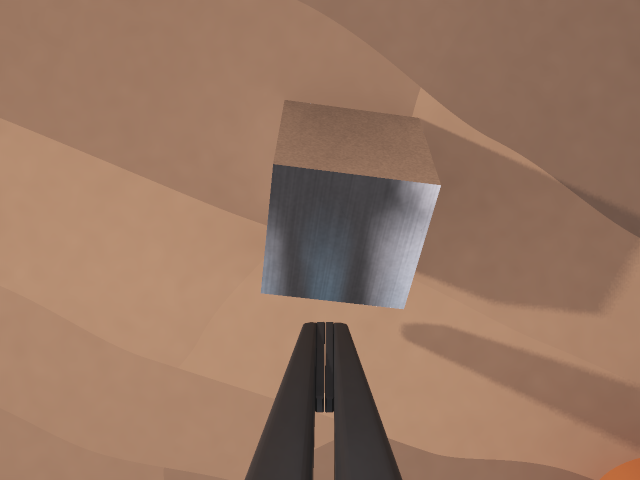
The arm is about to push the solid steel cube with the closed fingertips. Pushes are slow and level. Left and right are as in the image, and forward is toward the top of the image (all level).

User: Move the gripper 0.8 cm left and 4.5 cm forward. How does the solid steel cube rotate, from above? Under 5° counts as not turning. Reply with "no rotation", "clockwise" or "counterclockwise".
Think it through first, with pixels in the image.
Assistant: The push goes from [325, 328] to [292, 194].
In the image, it goes mostly up.
The center of mass is at [342, 202].
The push's line passes left of the center of mass.
Pushing up, left of the center of mass, turns it clockwise.
Answer: clockwise
